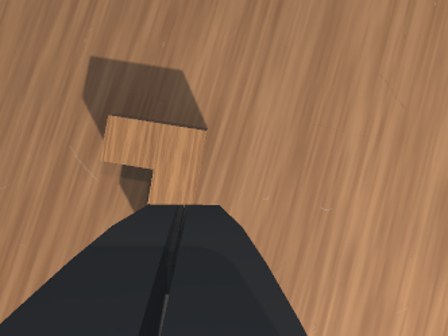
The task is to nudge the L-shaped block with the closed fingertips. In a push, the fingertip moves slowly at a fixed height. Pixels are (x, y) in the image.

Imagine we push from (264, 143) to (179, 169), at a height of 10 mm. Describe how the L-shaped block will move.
It slides along with almost no turn.
